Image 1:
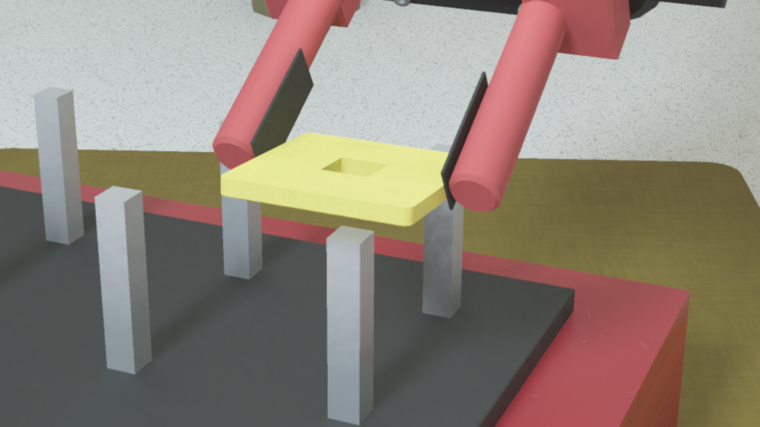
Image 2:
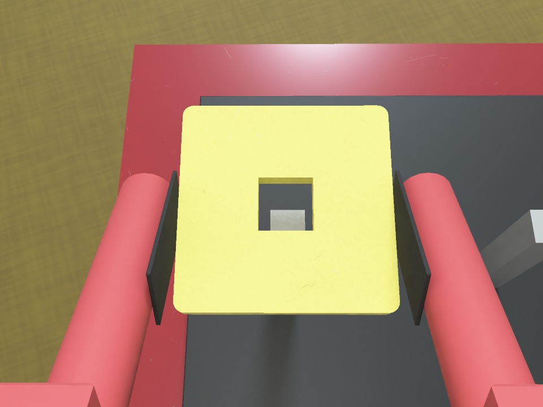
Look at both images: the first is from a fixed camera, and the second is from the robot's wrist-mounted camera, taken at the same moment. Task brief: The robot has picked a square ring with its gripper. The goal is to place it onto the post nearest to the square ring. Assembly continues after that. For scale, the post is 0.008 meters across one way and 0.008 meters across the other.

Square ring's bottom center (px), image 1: (353, 184)
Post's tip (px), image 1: (350, 234)
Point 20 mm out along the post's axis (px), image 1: (350, 150)
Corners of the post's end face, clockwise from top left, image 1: (326, 238), (341, 225), (374, 231), (359, 244)
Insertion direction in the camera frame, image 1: [-0.01, 0.92, 0.38]
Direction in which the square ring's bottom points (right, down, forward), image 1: [-0.04, 0.95, 0.30]
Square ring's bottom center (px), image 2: (285, 209)
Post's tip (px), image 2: (287, 226)
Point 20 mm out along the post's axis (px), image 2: (289, 192)
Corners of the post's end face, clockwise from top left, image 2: (270, 209), (304, 209), (305, 242), (270, 242)
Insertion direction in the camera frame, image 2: [0.01, 0.37, 0.93]
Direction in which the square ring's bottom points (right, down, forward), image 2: [0.01, 0.28, 0.96]
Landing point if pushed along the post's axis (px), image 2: (284, 227)
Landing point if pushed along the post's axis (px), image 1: (353, 234)

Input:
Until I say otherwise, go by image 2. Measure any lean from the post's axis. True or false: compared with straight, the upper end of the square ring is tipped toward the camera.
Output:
True

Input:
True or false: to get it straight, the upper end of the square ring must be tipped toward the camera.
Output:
False

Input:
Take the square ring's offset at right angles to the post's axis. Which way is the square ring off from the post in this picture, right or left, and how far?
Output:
Left, 1 mm

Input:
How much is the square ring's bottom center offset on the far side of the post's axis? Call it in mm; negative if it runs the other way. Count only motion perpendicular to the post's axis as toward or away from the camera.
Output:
0

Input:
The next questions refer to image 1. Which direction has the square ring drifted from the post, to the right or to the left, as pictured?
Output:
It has drifted to the right.

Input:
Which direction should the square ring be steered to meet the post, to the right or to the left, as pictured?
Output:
It should be steered to the left.
